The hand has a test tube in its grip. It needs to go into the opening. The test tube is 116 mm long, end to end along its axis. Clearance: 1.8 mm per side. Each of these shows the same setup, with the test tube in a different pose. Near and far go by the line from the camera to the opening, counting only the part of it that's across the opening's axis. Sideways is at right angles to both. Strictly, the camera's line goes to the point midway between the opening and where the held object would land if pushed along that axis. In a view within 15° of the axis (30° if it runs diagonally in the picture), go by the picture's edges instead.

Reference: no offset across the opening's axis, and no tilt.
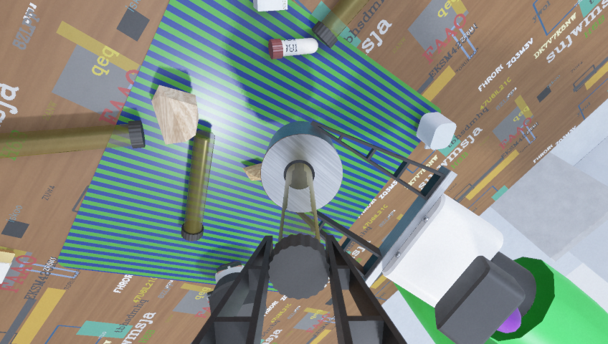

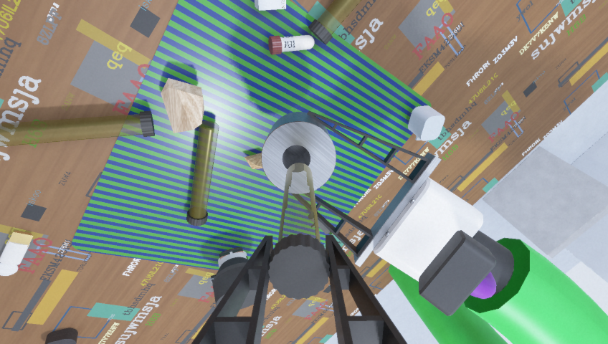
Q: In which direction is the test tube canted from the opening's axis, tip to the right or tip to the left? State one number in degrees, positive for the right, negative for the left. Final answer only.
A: 0

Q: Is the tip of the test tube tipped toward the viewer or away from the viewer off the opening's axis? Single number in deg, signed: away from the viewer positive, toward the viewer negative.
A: 0
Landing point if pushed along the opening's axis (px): (299, 164)

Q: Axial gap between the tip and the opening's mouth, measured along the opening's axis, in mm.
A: Hard to tell when looking along the axis: roughly 11 to 37 mm. A side view would settle it.

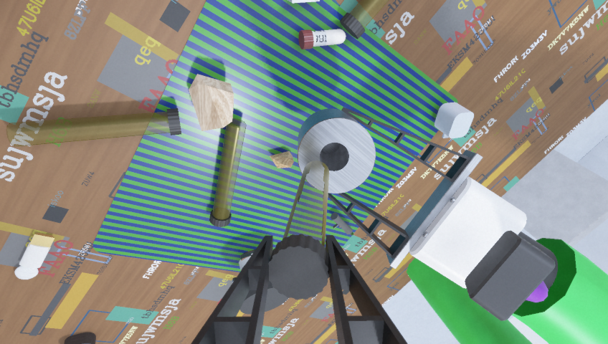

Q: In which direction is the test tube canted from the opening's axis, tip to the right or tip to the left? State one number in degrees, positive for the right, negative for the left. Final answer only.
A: 6
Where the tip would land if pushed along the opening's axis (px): (315, 166)

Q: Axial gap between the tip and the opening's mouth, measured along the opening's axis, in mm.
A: Hard to tell from this far: roughly 2 to 27 mm. A closer look would help.

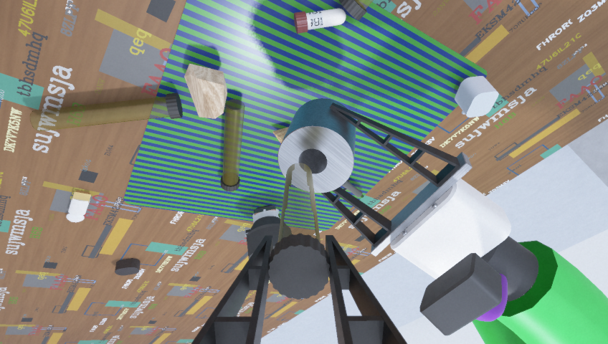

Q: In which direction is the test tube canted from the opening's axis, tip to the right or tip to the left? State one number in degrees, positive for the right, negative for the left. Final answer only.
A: -6

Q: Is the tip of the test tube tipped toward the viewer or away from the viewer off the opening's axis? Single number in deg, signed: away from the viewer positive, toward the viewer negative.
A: 17
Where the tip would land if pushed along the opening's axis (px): (304, 159)
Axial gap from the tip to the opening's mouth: 21.4 mm

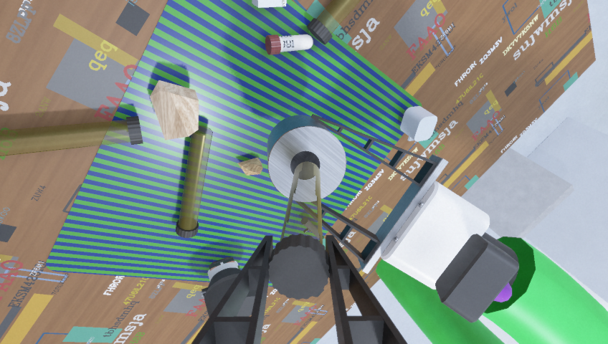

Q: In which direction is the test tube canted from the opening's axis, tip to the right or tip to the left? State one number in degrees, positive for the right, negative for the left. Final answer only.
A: 8
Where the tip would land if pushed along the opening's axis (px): (305, 169)
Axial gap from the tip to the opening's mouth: 11.0 mm

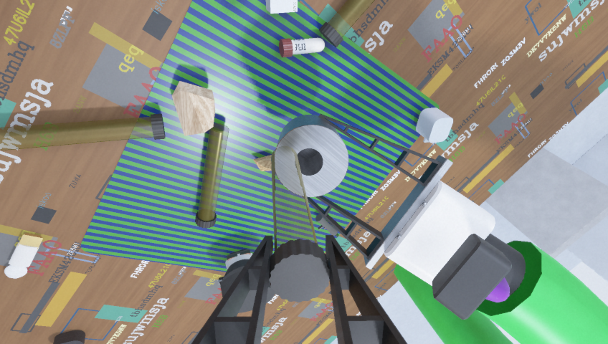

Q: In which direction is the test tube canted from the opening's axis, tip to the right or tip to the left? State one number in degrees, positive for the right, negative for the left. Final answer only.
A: -5

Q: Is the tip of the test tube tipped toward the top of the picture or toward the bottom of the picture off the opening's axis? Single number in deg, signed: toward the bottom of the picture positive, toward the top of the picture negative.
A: -7
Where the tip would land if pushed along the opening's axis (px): (285, 149)

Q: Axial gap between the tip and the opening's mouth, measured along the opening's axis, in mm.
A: Hard to tell from this far: roughly 11 to 37 mm. A closer look would help.

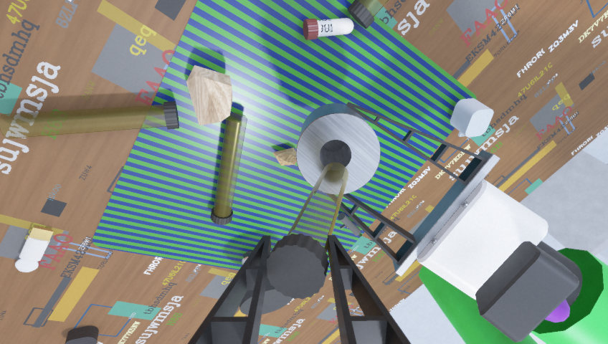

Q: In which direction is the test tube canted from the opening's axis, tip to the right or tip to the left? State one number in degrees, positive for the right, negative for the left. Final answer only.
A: 10

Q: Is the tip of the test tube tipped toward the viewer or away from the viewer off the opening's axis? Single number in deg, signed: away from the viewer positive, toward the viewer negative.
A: 2
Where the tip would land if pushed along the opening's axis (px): (335, 173)

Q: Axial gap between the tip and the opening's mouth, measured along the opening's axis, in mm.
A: Hard to tell when looking along the axis: roughly 0 to 12 mm. A side view would settle it.

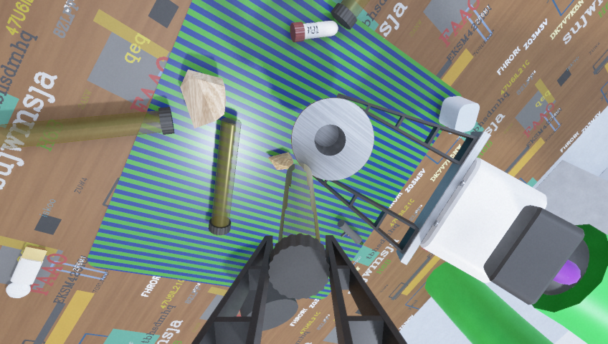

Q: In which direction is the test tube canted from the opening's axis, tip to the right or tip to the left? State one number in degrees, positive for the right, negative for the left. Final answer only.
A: -1

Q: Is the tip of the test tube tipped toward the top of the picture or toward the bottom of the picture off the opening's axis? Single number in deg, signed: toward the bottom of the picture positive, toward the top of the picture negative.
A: -6
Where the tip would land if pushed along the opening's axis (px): (299, 173)

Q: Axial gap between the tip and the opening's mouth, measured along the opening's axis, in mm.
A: Hard to tell when looking along the axis: roughly 0 to 14 mm. A side view would settle it.
